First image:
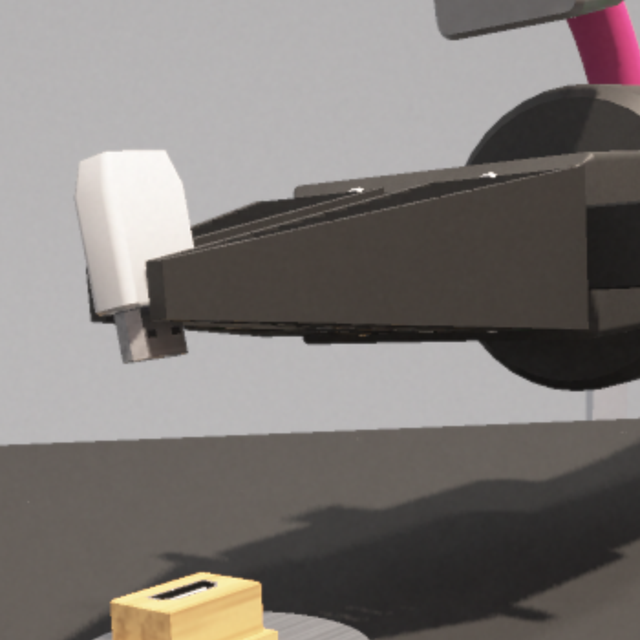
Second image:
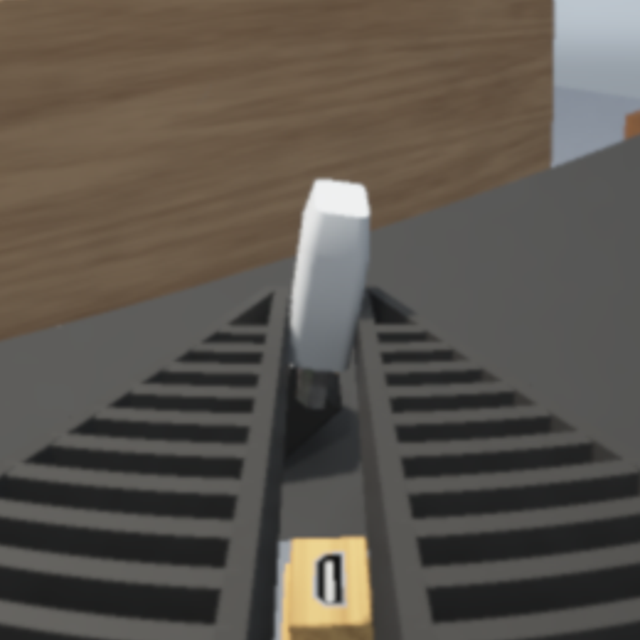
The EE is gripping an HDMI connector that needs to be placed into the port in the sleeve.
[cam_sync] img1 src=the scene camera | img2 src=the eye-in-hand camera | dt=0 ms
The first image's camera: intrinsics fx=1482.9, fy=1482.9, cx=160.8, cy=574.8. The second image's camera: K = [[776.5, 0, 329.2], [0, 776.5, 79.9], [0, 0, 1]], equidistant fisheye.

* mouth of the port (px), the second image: (329, 578)
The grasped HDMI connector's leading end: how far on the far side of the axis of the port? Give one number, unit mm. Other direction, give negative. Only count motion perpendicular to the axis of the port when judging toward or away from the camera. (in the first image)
-5
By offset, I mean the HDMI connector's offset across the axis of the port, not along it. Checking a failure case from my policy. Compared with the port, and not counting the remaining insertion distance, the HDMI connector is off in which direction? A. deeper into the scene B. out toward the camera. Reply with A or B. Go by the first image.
B
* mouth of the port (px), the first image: (186, 590)
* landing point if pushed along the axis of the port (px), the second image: (320, 561)
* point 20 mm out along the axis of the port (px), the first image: (180, 486)
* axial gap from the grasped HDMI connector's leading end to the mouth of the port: 44 mm
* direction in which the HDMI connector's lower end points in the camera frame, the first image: [0.18, 0.98, 0.11]
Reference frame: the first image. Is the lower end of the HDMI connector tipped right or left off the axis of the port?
right
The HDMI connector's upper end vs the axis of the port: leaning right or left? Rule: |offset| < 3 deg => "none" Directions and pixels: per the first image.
left
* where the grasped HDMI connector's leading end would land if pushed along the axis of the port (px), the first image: (174, 597)
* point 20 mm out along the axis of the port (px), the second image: (325, 507)
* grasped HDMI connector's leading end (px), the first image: (159, 358)
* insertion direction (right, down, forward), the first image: [0.06, 0.97, 0.24]
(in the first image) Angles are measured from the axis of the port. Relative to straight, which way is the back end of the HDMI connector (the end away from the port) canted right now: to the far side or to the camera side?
Far side
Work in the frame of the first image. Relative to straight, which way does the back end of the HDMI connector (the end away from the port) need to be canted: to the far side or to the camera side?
Camera side
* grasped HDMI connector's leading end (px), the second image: (310, 386)
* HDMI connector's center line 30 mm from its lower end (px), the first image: (128, 188)
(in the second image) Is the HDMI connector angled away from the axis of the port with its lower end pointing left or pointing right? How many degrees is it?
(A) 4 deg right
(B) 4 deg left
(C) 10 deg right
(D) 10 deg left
D
